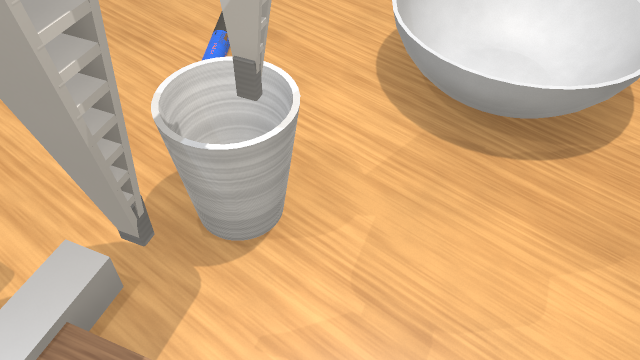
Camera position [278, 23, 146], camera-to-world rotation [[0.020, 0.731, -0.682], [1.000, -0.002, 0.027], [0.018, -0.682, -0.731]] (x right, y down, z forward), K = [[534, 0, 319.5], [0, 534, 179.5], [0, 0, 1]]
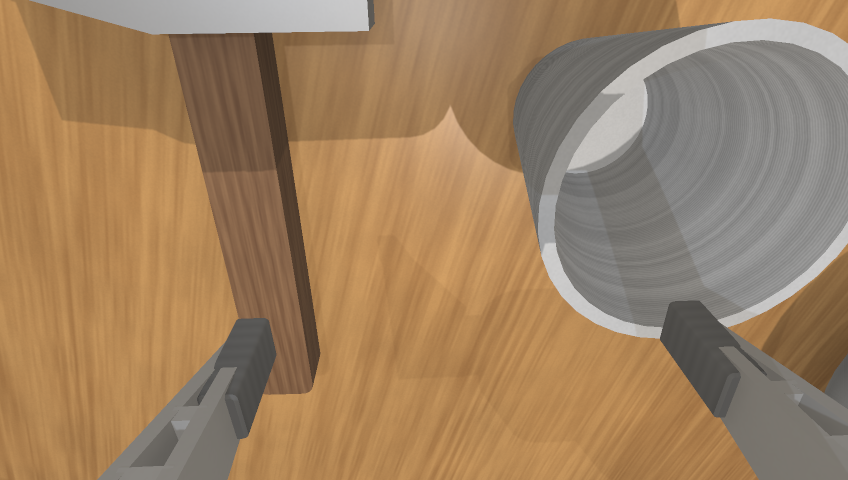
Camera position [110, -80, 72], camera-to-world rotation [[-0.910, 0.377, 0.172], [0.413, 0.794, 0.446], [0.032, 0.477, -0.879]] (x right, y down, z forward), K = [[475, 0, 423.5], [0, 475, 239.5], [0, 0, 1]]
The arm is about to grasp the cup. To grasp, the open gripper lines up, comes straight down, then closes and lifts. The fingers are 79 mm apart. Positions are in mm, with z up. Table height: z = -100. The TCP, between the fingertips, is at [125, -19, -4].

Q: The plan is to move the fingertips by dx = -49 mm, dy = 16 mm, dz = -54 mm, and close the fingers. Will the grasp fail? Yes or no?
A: No

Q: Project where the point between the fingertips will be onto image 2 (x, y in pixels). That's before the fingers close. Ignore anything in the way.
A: [620, 192]
